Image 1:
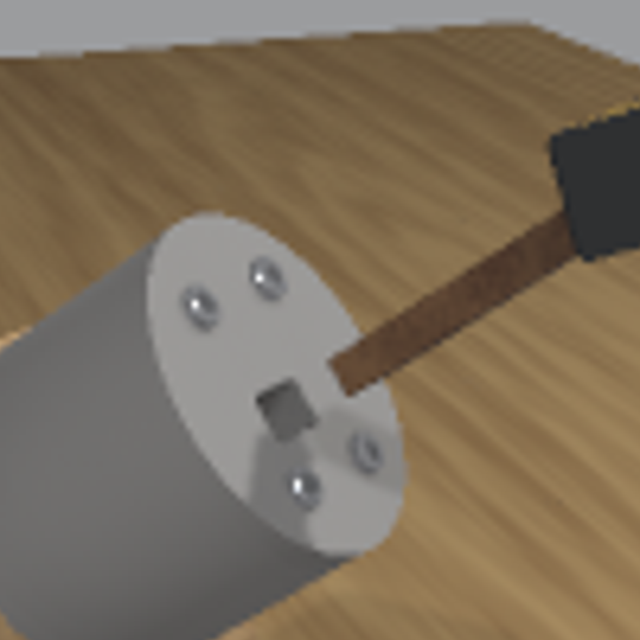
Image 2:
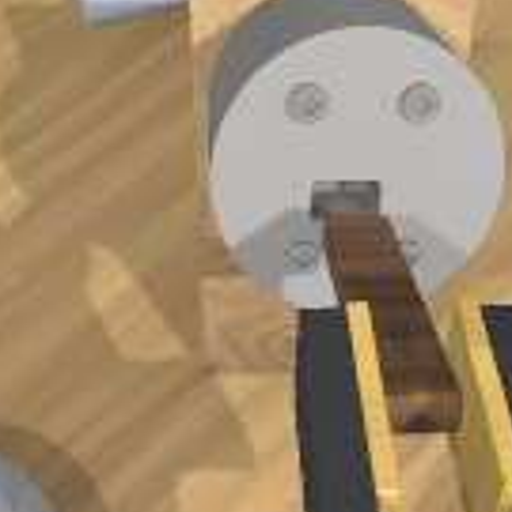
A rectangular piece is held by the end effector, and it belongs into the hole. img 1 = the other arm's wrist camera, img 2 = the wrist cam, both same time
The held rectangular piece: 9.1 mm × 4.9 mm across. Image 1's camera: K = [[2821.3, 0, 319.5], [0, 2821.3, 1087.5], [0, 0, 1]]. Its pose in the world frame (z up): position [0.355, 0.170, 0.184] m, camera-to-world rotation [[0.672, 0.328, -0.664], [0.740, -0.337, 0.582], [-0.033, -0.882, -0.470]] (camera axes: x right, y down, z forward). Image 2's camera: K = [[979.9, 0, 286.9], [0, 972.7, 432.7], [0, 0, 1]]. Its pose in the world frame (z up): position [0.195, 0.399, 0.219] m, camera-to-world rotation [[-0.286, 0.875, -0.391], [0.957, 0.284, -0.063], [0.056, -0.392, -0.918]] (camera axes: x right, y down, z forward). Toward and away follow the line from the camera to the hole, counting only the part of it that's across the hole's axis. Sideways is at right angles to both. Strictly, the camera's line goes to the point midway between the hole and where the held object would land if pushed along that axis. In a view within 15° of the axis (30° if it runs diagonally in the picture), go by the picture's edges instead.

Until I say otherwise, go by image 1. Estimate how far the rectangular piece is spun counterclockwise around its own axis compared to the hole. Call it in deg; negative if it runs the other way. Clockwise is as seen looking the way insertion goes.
0
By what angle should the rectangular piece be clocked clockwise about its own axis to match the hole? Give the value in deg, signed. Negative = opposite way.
0
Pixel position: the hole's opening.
(287, 410)
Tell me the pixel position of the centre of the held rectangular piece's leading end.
(353, 371)
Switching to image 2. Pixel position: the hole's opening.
(346, 201)
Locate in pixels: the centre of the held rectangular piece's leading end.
(354, 230)
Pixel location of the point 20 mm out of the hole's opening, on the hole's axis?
(364, 256)
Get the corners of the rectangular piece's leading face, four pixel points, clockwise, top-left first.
(323, 214), (387, 213), (385, 246), (322, 247)
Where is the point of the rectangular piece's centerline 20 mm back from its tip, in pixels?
(375, 293)
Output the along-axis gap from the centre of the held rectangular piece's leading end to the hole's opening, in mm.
10.4
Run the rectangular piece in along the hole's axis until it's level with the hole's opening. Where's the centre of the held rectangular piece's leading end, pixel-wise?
(345, 203)
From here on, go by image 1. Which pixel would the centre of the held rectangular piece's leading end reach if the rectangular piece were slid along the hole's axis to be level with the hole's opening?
(288, 412)
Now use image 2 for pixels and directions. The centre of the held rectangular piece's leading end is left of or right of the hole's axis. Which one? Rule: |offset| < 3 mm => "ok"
ok
